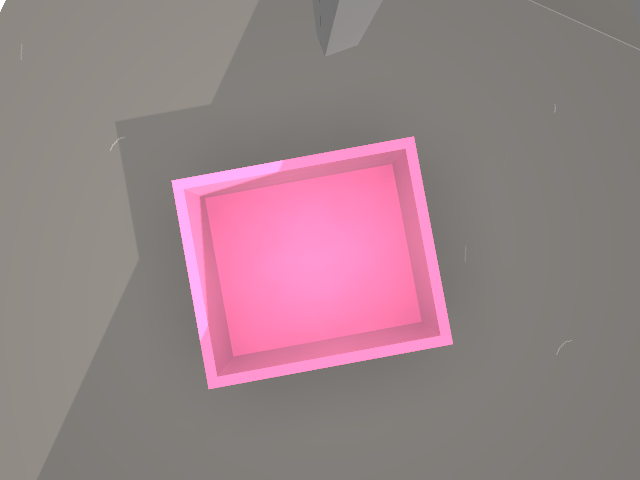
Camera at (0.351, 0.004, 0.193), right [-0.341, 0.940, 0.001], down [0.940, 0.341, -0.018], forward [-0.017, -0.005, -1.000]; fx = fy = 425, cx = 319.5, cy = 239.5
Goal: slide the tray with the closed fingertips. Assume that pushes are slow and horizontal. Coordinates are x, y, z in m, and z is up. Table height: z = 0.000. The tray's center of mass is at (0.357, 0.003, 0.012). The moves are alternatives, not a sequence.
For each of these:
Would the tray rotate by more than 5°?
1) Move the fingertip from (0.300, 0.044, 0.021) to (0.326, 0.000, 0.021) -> Yes.
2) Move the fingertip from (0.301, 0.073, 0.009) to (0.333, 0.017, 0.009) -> Yes.
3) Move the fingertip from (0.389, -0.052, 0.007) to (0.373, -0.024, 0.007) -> No.
